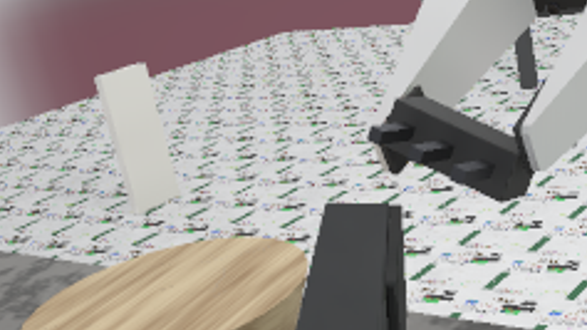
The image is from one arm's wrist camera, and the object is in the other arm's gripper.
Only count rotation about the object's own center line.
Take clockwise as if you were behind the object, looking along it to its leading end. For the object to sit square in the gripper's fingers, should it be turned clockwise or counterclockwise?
Clockwise
